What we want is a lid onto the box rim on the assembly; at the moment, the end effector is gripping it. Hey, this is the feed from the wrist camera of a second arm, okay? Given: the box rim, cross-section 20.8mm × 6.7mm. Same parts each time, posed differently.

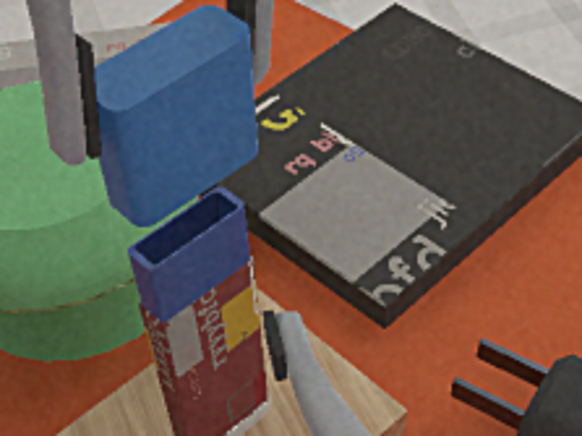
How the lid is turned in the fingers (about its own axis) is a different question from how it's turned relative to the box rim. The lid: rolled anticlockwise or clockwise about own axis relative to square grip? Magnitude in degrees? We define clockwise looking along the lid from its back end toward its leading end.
0°
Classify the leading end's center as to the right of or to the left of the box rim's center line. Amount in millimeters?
1 mm right
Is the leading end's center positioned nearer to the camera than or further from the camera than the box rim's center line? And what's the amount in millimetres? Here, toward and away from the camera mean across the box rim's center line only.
4 mm nearer
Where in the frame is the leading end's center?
[185, 175]
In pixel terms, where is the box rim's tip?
[186, 226]
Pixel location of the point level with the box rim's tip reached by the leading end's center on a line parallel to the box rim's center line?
[197, 244]

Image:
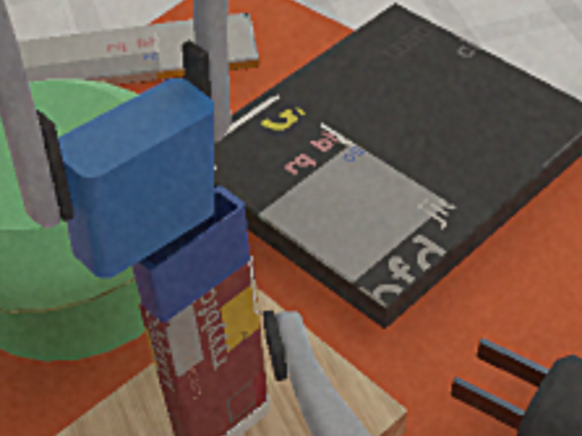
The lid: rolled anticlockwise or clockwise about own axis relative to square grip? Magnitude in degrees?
2° anticlockwise
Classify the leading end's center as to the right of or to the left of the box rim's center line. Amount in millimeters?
7 mm left
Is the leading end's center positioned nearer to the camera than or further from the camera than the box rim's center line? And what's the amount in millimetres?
2 mm nearer
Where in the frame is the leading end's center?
[144, 229]
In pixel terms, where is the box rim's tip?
[186, 226]
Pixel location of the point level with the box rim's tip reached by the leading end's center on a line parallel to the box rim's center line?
[148, 245]

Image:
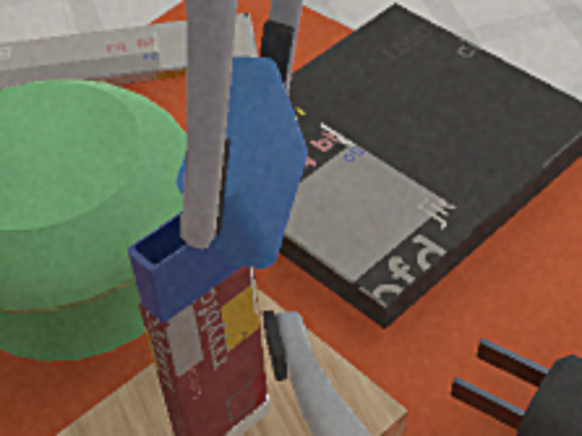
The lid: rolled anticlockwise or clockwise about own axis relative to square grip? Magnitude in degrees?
2° clockwise
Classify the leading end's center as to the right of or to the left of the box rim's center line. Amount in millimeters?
13 mm right
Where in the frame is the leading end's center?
[265, 203]
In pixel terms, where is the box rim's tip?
[186, 226]
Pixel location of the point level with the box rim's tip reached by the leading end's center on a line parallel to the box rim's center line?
[266, 218]

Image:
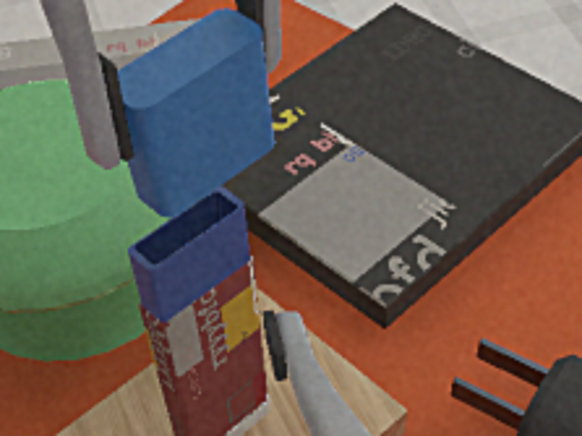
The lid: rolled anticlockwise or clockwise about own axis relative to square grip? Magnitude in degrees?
0°
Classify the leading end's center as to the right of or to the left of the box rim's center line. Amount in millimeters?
5 mm right
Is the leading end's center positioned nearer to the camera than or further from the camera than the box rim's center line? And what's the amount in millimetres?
4 mm further
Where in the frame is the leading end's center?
[206, 168]
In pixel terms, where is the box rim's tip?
[186, 226]
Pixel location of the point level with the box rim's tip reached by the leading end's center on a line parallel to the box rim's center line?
[212, 207]

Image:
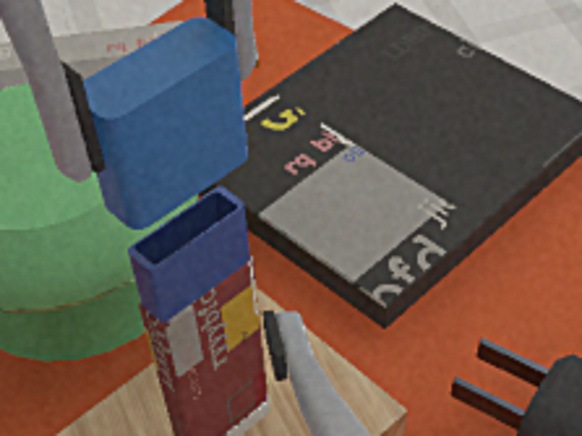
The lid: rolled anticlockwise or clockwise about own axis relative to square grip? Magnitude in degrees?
0°
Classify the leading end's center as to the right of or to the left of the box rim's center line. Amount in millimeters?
0 mm
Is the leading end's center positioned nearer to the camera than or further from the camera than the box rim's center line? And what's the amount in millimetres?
0 mm
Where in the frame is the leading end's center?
[177, 180]
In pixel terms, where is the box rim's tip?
[186, 226]
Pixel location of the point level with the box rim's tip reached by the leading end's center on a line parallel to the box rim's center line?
[186, 226]
